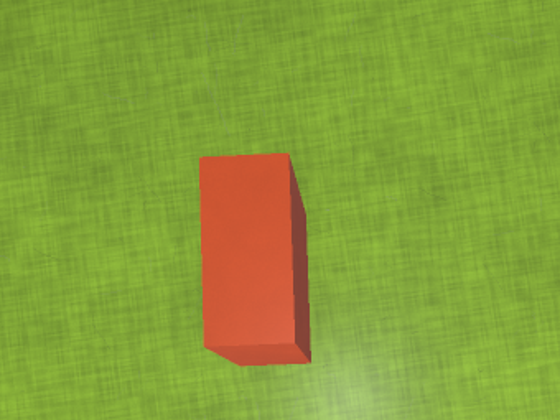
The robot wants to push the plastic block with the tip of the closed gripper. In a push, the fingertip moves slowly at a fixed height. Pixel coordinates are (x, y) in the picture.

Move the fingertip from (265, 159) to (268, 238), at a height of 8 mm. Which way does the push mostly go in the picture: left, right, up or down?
down

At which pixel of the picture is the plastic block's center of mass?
(261, 271)

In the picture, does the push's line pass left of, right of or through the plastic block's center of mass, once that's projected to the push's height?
Through it

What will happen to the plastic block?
It slides along with almost no turn.
